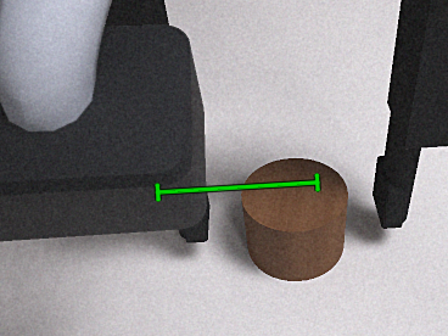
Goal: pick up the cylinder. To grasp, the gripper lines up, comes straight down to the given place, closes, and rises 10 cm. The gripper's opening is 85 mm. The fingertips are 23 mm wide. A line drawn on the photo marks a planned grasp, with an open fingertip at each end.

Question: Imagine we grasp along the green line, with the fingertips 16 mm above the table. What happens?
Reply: A finger hits the cylinder on the way in.
